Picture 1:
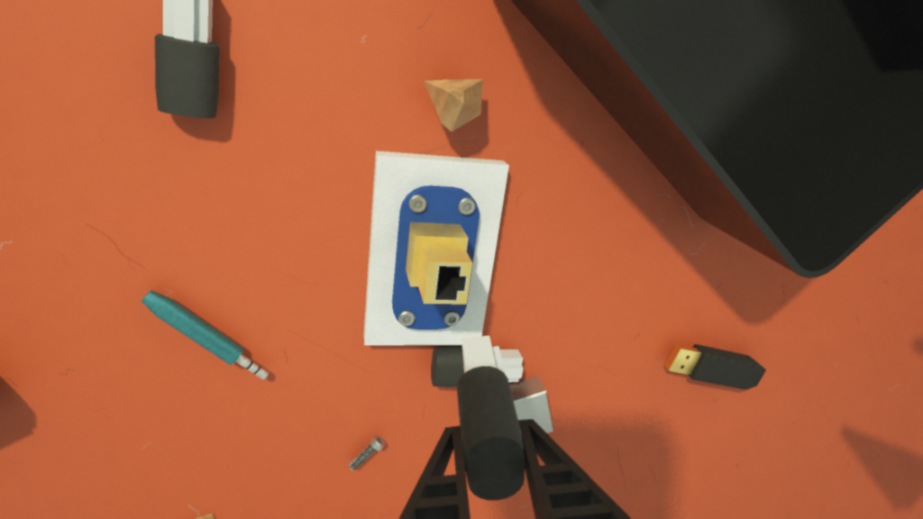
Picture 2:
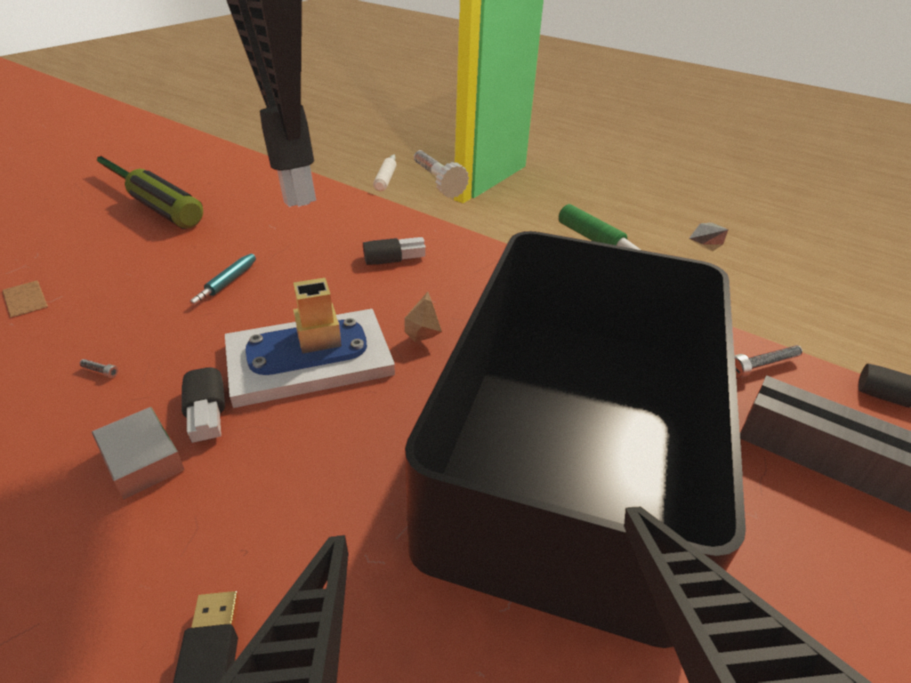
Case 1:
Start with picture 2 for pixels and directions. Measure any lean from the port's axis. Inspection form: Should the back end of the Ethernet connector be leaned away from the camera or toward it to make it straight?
The back end should be leaned 7° toward the camera.

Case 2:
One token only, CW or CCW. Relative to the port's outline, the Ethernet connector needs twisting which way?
CW

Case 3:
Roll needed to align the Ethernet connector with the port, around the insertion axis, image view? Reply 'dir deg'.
cw 11

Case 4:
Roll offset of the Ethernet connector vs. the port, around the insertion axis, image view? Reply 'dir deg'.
ccw 11

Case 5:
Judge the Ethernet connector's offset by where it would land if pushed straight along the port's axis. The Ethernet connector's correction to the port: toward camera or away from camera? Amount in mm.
Toward camera, 0.8 mm.

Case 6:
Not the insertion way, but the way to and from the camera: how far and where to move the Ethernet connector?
0.8 mm closer to the camera

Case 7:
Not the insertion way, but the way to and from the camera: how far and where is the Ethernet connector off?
0.8 mm too far from the camera

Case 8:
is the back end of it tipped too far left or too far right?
left

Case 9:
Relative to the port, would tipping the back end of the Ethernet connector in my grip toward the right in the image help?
Yes
